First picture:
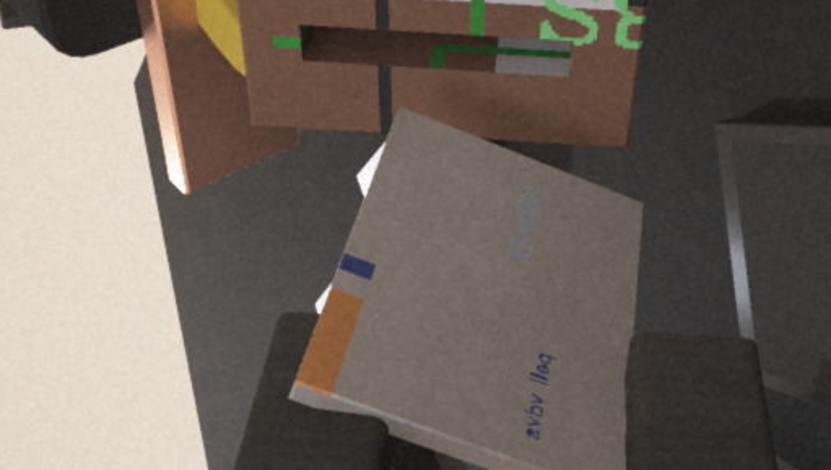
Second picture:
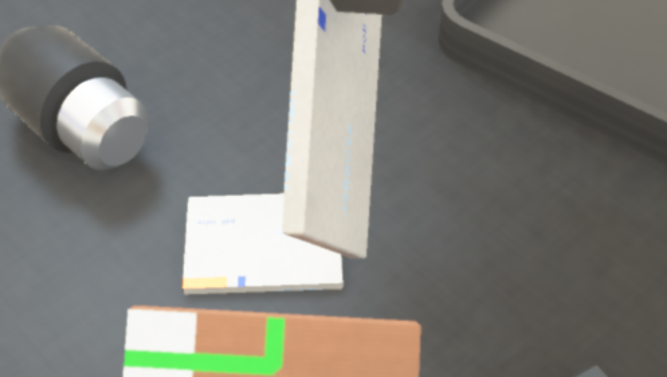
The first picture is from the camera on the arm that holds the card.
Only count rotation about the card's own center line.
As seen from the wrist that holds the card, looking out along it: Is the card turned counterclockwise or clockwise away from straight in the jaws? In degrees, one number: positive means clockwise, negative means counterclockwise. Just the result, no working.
19
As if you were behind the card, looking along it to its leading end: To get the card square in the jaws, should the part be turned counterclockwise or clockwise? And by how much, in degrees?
19° counterclockwise
